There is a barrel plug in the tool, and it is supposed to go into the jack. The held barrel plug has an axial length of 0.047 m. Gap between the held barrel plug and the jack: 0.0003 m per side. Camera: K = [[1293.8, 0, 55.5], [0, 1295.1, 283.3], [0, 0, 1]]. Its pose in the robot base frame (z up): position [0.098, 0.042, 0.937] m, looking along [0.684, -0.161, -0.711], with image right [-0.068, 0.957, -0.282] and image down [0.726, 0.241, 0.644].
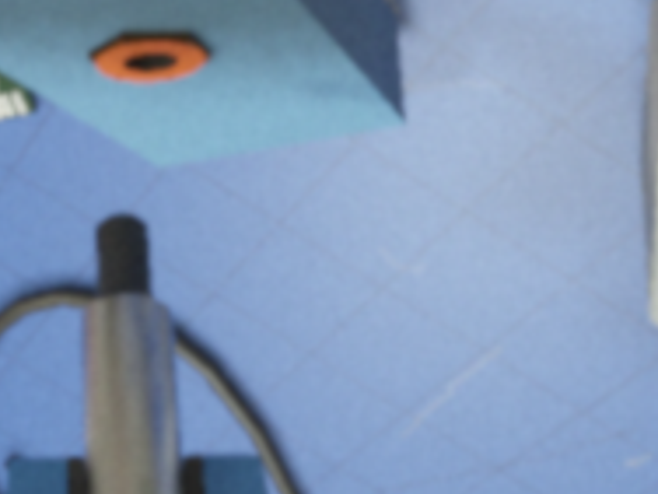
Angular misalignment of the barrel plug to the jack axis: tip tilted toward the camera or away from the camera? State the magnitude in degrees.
away, 19 deg
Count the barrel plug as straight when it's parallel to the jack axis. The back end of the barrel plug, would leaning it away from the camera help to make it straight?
Yes
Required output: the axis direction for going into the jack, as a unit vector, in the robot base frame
[-0.58, -0.29, -0.76]
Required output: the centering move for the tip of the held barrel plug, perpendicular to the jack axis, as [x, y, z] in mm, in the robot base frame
[0.5, 3.4, -1.7]
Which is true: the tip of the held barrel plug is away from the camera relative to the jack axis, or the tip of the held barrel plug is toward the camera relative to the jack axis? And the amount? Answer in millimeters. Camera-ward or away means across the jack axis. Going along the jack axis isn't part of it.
toward, 1 mm
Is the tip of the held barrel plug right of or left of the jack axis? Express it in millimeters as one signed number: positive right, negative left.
-4
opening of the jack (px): [150, 62]
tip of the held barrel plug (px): [121, 222]
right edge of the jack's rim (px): [179, 61]
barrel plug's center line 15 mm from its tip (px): [128, 354]
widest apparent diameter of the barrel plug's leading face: 38 px
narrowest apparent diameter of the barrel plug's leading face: 21 px
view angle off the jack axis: 69 deg
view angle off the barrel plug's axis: 57 deg
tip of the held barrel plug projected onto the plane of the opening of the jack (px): [115, 59]
